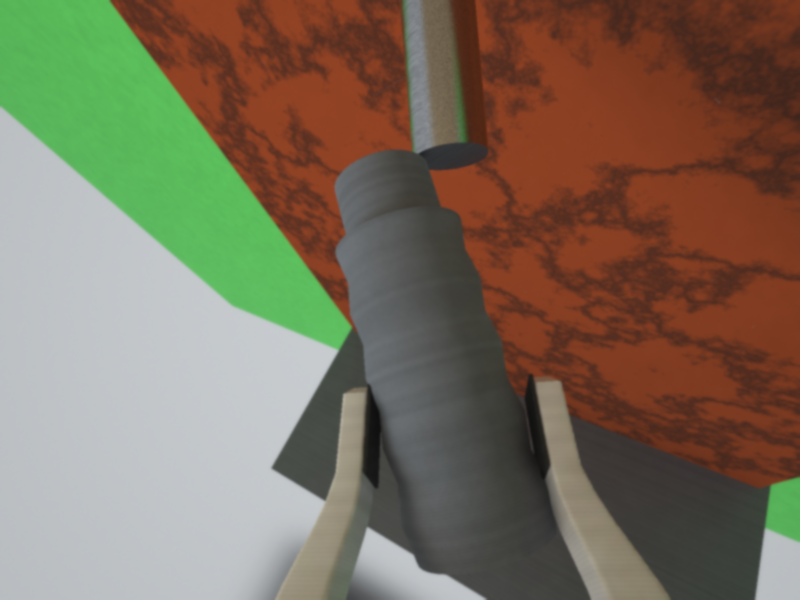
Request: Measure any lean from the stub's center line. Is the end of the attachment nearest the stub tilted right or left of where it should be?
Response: left
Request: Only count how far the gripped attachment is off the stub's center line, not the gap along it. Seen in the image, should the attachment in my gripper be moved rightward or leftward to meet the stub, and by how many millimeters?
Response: Rightward, 17.6 mm
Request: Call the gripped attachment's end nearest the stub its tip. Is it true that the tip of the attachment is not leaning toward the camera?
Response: Yes
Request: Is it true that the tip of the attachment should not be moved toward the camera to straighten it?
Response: No
